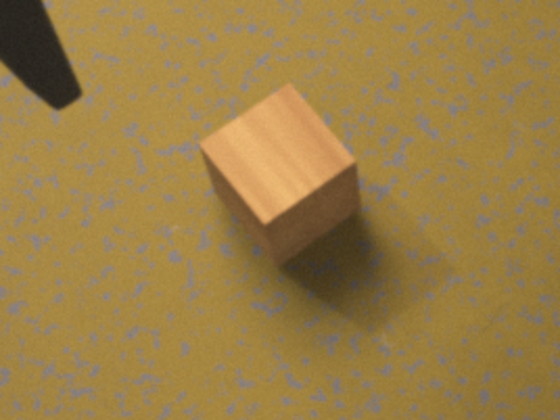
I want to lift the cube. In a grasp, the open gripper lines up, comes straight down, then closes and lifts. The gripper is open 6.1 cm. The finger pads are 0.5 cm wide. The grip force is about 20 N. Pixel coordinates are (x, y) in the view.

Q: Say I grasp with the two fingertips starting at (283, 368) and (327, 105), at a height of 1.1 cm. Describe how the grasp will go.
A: It slips out as the fingers close.
